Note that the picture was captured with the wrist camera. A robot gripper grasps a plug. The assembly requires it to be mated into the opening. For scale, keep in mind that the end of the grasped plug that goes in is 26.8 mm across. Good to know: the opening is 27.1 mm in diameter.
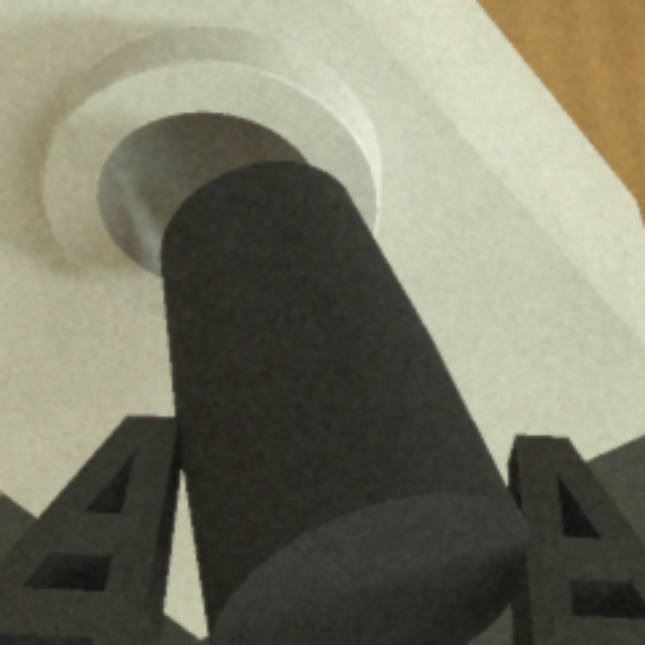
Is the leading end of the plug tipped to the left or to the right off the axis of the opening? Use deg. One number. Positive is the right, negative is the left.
-18

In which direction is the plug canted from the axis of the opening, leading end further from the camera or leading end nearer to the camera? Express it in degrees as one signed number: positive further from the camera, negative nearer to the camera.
0

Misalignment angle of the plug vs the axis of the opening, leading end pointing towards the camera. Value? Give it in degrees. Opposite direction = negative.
0

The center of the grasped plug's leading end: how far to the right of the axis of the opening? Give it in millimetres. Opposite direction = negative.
6

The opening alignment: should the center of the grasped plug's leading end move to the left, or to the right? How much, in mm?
left, 6 mm
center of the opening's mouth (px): (210, 205)
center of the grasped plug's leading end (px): (260, 239)
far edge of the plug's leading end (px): (246, 310)
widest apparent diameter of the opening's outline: 227 px
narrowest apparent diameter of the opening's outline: 175 px
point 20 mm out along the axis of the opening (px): (185, 329)
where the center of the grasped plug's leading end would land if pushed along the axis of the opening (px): (264, 208)
